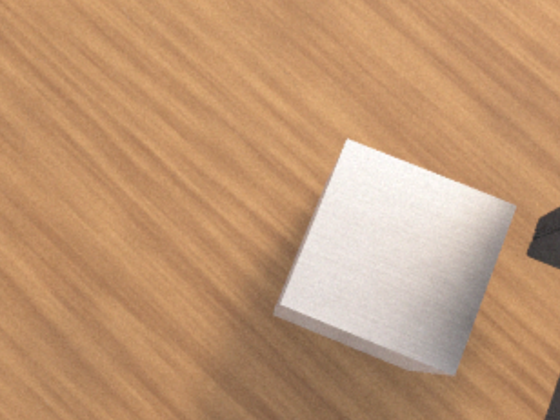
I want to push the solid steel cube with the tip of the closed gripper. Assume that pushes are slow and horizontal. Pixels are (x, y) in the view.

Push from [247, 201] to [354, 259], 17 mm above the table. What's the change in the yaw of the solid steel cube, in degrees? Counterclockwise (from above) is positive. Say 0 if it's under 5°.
0

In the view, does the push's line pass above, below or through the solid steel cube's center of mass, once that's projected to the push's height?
Through it

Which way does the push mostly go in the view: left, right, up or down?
right
